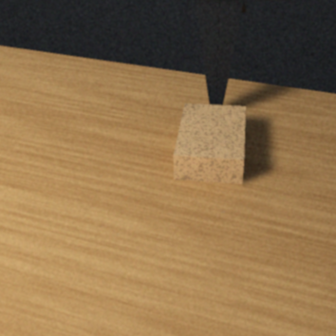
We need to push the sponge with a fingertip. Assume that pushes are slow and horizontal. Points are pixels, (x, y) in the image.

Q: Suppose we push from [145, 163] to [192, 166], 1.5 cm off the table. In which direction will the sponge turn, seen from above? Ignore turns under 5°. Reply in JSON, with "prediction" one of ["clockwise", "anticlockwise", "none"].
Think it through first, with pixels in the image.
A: In the image, it goes mostly right.
The center of mass is at [211, 140].
The push's line passes below the center of mass.
Pushing right, below the center of mass, turns it counterclockwise.
Answer: {"prediction": "anticlockwise"}
